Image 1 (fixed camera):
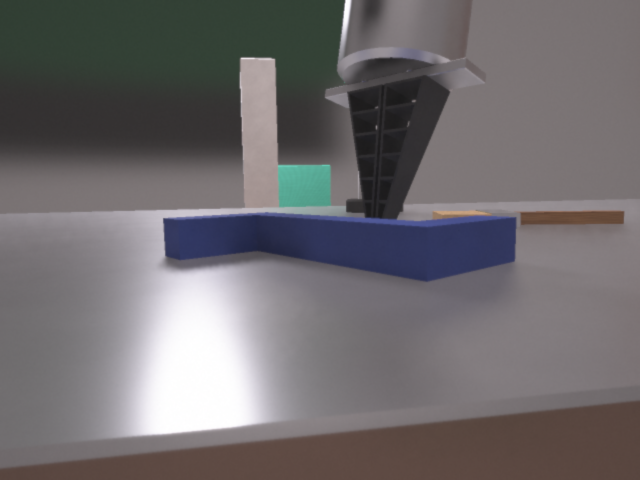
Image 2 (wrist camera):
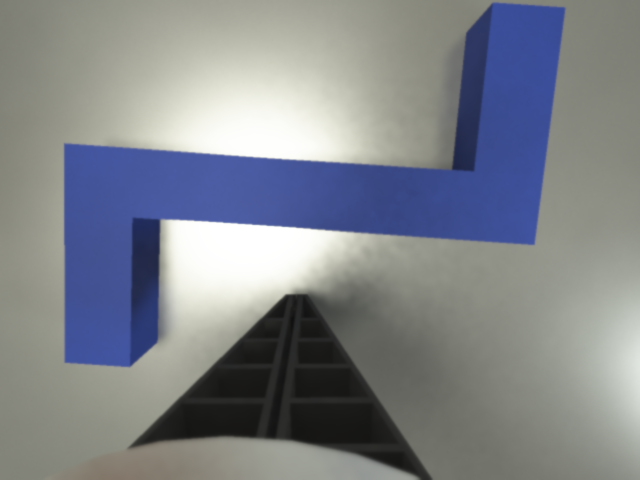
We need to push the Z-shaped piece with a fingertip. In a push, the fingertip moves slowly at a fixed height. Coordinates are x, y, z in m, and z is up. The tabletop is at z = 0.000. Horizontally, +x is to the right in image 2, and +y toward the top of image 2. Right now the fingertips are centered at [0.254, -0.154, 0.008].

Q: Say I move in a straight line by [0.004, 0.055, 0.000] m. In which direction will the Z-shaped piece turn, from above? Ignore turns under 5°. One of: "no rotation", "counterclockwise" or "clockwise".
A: no rotation

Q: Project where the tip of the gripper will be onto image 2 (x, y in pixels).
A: [307, 156]

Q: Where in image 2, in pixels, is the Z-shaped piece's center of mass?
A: [303, 194]

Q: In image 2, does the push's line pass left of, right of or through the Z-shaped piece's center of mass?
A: Through it
